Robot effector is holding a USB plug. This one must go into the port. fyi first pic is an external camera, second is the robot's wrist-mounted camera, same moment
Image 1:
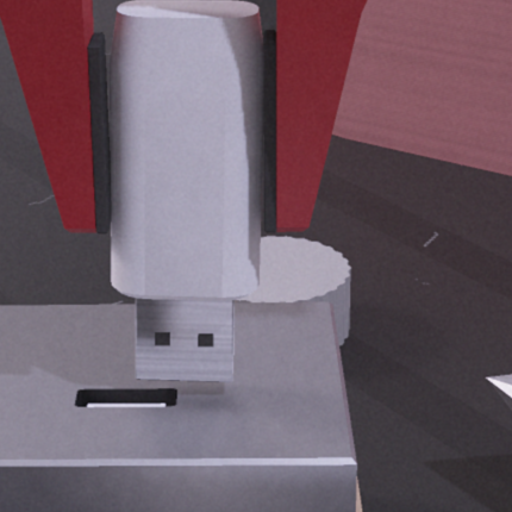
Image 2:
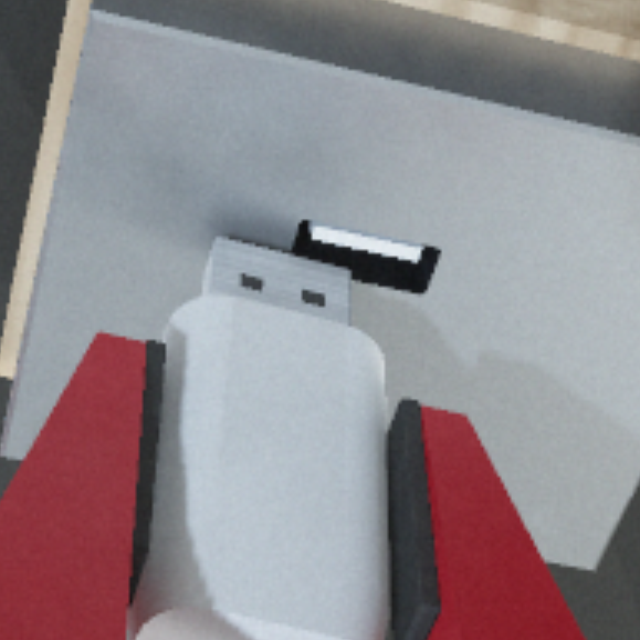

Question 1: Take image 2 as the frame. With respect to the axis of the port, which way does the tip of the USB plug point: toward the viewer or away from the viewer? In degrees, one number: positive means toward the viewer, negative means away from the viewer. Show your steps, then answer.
If it were straight, the USB plug would be seen about 35° from end-on
It's seen about 34° from end-on
Its tail end leans 35 - 34 = 1° toward the viewer, so its tip points away from the viewer
So: -1
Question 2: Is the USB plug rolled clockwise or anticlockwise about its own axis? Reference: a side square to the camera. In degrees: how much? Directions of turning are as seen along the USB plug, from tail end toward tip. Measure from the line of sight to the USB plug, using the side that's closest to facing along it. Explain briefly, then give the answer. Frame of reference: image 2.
Across its tip, its midline runs from (209,255) to (344,289)
Square to the camera, that would run from (207,268) to (347,277)
So it's rolled about 13° clockwise
So: 13 deg clockwise
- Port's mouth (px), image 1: (126,397)
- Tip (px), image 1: (184,374)
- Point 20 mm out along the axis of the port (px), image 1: (120,246)
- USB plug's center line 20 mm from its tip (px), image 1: (185,222)
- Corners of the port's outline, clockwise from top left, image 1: (77,389), (177,388), (176,406), (74,407)
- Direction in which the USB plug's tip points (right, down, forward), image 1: [0.01, 0.92, 0.39]
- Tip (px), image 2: (277,272)
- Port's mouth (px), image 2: (364,257)
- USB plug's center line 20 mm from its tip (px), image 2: (268,420)
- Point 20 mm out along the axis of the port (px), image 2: (373,403)
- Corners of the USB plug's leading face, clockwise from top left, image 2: (216,234), (352,269), (336,310), (203,276)
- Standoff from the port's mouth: 2.2 mm
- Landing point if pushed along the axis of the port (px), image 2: (277,258)
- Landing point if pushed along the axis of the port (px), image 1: (185,390)
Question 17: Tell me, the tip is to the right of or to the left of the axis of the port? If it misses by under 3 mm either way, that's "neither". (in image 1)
Right
